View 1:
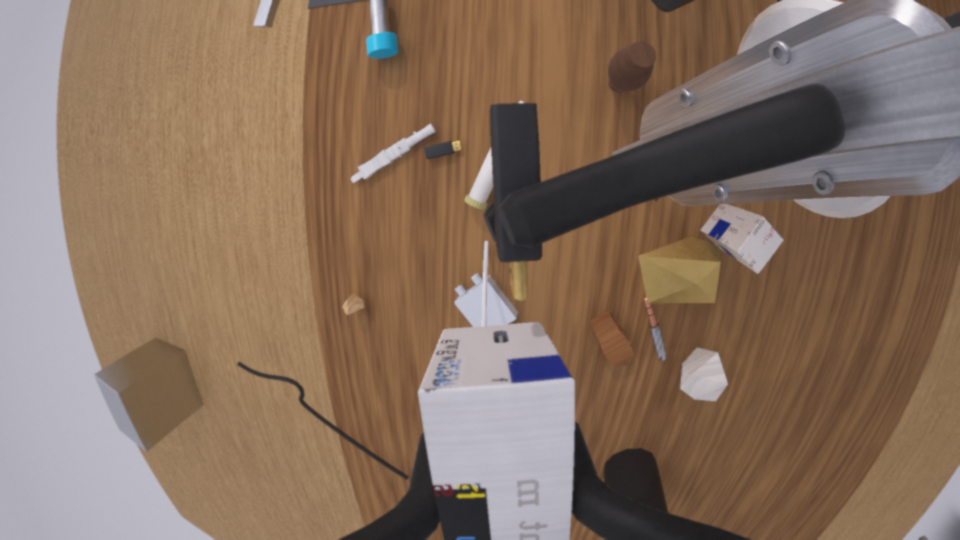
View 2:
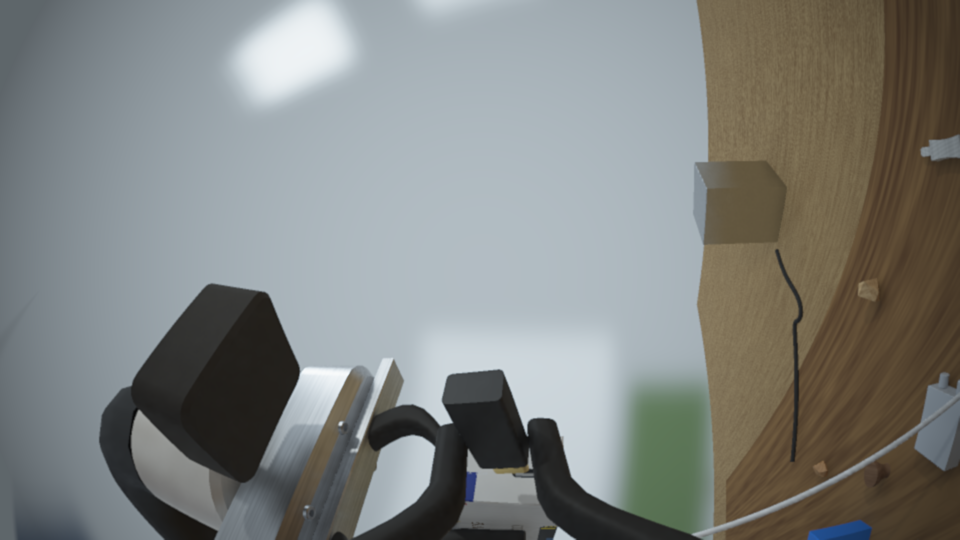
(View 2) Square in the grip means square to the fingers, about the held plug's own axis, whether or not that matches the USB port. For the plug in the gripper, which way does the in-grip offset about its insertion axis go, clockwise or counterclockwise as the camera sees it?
clockwise
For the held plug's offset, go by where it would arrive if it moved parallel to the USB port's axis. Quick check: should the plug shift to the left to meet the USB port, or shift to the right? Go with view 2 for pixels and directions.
It should shift to the right.
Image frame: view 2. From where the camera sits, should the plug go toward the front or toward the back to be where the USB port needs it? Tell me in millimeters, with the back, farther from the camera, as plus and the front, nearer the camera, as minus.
+3.6 mm
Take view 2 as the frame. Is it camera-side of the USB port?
Yes.
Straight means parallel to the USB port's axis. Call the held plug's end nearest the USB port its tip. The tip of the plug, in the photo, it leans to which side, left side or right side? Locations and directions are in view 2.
right
